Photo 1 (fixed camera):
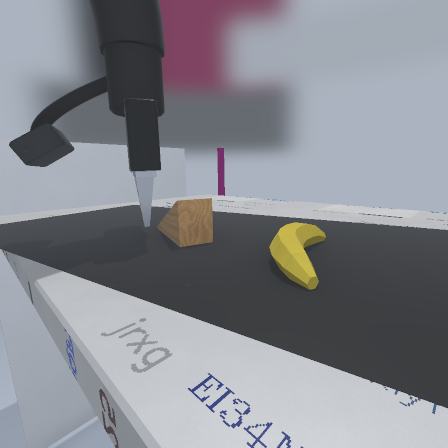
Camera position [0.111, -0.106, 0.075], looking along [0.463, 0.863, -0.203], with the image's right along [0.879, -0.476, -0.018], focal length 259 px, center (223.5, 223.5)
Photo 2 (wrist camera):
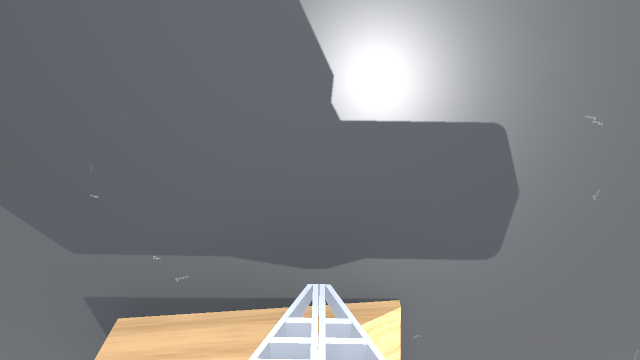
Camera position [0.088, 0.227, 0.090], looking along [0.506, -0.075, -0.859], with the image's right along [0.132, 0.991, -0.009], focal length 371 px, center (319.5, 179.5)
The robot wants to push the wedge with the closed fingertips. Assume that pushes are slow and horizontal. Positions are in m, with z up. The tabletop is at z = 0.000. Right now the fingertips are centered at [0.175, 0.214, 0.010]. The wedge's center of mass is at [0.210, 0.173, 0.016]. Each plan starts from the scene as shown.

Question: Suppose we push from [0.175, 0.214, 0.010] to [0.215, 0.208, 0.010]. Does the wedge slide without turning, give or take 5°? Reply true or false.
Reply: false

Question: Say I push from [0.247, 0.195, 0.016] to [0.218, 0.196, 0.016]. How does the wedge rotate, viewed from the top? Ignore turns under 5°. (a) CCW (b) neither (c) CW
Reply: a

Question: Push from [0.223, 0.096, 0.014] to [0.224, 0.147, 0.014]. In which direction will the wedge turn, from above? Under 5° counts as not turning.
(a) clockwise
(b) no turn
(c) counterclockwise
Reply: c

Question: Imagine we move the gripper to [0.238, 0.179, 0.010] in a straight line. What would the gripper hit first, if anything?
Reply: The wedge

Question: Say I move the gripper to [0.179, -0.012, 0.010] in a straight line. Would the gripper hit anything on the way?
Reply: No.

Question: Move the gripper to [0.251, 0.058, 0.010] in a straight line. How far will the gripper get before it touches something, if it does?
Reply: About 0.028 m

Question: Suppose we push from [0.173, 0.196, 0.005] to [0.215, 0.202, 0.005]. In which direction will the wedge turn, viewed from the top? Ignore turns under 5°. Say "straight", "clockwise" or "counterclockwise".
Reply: clockwise

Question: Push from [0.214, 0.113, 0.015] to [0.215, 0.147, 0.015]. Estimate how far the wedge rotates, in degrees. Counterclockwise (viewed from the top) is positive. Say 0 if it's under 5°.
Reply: 0

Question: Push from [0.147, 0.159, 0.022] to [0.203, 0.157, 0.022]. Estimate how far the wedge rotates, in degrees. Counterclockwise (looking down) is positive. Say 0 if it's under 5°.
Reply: 13
